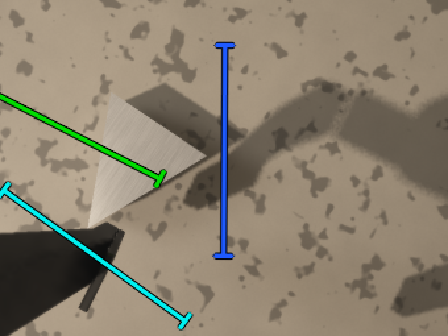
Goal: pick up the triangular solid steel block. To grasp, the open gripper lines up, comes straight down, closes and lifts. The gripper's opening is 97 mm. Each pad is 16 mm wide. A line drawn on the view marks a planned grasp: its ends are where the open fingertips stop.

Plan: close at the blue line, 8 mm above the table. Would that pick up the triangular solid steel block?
No
